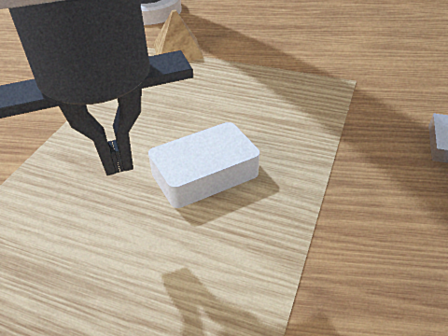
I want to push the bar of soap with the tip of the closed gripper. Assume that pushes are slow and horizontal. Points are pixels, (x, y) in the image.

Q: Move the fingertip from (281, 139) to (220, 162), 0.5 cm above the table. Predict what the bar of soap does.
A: It slides along with almost no turn.
